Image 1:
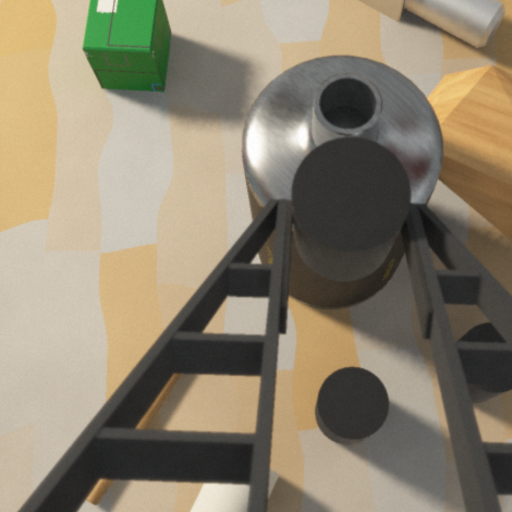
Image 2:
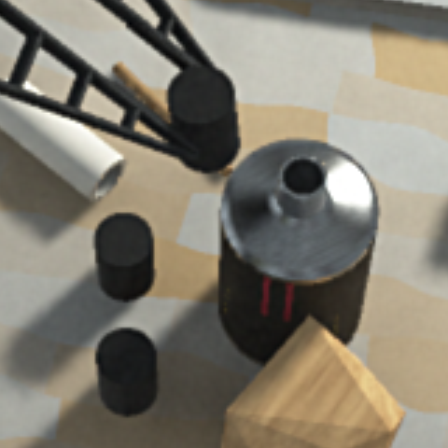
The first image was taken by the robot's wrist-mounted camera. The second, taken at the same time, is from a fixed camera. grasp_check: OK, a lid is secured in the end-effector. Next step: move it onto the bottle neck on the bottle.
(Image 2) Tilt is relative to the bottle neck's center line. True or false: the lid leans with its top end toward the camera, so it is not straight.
False
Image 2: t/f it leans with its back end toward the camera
false
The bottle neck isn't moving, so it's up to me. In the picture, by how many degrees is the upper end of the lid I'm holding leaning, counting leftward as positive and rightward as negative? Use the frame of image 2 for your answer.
4°
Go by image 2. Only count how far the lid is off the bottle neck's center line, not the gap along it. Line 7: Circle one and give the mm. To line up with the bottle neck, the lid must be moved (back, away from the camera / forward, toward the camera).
Forward, toward the camera, 8.4 mm
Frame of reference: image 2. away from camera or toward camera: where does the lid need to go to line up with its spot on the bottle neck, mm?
toward camera, 8.4 mm
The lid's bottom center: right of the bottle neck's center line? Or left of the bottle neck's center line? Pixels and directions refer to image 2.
left
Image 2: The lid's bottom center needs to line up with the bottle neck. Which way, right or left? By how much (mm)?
right, 31.1 mm
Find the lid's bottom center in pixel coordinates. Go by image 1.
(343, 233)
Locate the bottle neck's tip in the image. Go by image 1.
(347, 103)
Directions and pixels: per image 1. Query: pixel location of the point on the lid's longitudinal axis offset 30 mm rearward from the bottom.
(350, 195)
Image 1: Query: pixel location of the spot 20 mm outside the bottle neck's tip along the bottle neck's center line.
(353, 58)
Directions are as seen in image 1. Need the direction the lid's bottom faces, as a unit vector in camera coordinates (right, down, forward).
[0.03, 0.22, 0.98]
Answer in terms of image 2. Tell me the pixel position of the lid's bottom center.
(207, 144)
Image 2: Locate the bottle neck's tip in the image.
(303, 176)
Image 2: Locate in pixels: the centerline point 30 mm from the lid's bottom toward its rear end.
(201, 96)
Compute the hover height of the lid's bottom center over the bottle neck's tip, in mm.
2.1 mm
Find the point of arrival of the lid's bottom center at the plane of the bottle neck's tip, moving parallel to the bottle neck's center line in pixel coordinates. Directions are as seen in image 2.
(207, 147)
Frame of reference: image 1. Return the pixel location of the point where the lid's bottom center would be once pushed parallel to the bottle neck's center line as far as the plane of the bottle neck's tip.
(342, 236)
